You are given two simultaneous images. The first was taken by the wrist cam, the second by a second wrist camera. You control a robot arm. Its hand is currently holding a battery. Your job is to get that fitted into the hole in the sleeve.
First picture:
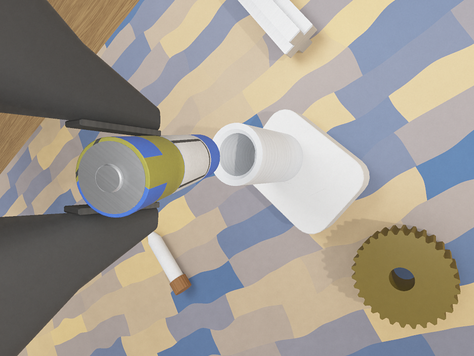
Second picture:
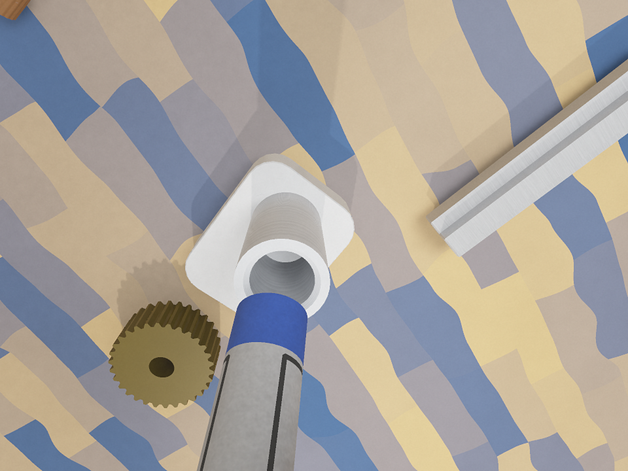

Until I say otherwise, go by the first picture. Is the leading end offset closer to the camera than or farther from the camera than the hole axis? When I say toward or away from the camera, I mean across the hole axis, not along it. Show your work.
The first picture: leading end at (199, 156), hole at (234, 154)
The second picture: leading end at (272, 314), hole at (282, 283)
Let g be the gap along the axis, d the offset away from the first picture's camera, and s the offset downward in the first picture
s ≈ 1.8 mm
In the first picture it looks 14.8 mm out along the axis: 0.53 g + 0.85 d - 0.01 s = 14.8
In the second picture it looks 8.1 mm out along the axis: 0.46 g - 0.89 d + 0.04 s = 8.1
Solving: g = 23.2 mm, d = 3.0 mm
So: farther

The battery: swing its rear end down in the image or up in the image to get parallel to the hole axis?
up

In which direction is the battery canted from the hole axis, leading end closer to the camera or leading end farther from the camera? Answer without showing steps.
farther

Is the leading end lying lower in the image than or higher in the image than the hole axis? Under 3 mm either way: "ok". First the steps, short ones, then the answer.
Leading end at (199, 156), hole at (234, 154)
Gap along the axis ≈ 23.0 mm
Pushed straight in, it lands at (229, 158)
Its miss has a component of 3.8 px down in the image
Scale that way ≈ 2.11 px/mm
Offset = 3.8 / 2.11 = 1.8 mm
So: ok
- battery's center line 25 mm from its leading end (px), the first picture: (177, 161)
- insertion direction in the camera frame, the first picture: [0.53, -0.03, 0.85]
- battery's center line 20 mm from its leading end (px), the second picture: (260, 387)
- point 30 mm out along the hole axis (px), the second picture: (278, 340)
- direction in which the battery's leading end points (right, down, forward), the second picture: [0.06, -0.67, 0.74]
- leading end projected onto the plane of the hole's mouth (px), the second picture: (276, 274)

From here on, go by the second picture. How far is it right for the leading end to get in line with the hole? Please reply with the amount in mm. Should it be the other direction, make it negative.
2.0

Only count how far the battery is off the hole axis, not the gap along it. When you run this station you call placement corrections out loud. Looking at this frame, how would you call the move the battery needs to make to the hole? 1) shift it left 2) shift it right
2

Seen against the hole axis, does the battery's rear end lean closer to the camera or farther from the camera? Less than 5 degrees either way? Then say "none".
farther

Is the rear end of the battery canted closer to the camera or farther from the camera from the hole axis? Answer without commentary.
farther
